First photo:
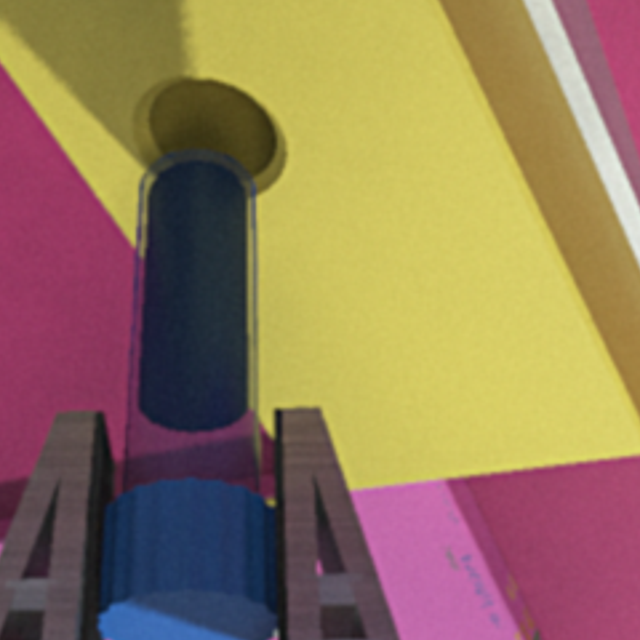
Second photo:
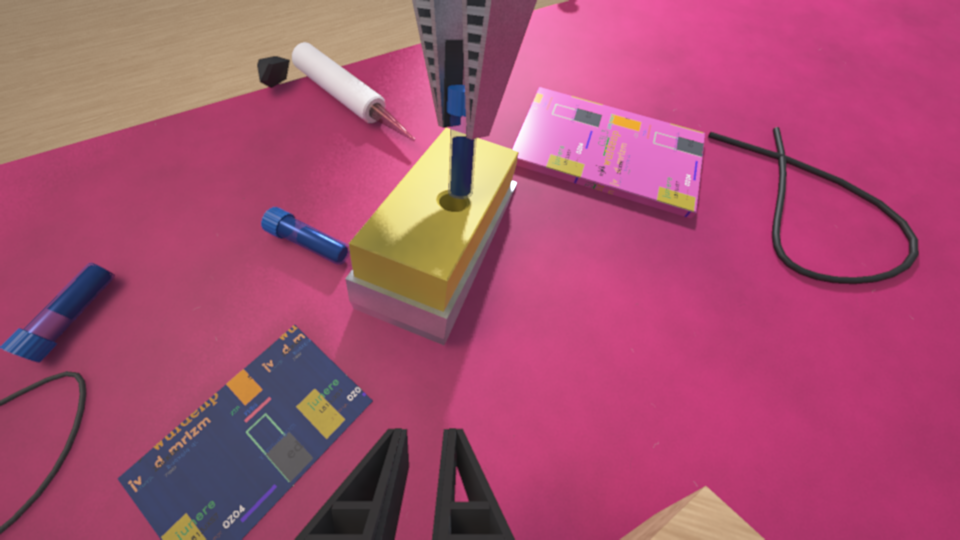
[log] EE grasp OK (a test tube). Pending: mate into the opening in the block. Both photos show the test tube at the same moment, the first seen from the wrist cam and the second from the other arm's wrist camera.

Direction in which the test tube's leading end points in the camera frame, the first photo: [-0.02, -0.80, 0.60]
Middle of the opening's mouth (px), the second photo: [453, 200]
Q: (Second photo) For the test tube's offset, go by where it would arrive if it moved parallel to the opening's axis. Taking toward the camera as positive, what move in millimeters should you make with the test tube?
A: 2 mm
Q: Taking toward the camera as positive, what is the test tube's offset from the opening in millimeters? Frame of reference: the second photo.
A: -2 mm
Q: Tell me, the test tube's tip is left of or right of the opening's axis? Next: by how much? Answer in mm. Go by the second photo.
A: Right, 3 mm
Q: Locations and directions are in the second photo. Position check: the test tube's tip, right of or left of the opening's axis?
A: Right
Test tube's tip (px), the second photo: [460, 194]
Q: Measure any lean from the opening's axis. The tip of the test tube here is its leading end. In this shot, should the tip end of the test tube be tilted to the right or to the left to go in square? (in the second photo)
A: It should be tilted to the left.
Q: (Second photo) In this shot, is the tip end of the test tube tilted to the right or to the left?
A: It's tilted to the right.
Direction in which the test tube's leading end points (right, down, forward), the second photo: [-0.07, 0.83, 0.55]
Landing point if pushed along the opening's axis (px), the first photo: [204, 167]
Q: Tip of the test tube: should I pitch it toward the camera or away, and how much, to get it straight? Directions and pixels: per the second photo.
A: Away, 16°
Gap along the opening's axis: 3 mm
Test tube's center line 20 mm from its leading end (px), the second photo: [462, 151]
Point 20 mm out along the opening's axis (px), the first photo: [150, 282]
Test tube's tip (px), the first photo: [197, 183]
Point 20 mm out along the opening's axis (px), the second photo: [457, 164]
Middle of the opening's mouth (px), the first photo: [209, 140]
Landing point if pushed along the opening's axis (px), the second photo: [459, 198]
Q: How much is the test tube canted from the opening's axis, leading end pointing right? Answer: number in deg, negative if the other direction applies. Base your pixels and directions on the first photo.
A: -16
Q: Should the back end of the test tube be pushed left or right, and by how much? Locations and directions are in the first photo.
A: Left, 16°
